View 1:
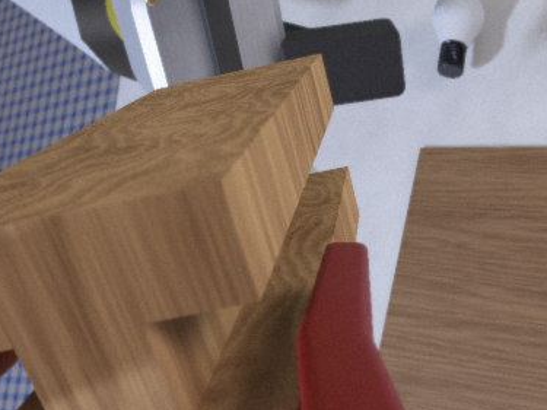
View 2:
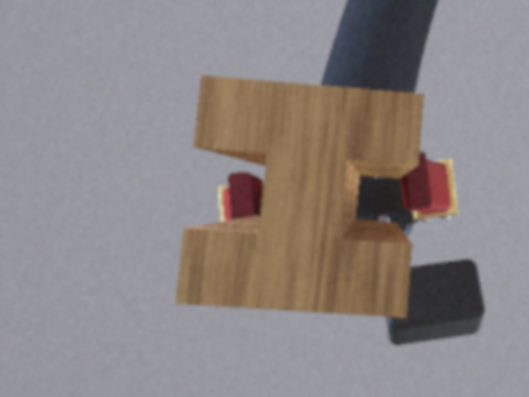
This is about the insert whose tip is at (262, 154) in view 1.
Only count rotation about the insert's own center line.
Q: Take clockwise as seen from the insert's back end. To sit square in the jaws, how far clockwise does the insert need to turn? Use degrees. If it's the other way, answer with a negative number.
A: 11
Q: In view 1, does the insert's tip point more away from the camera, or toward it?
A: away
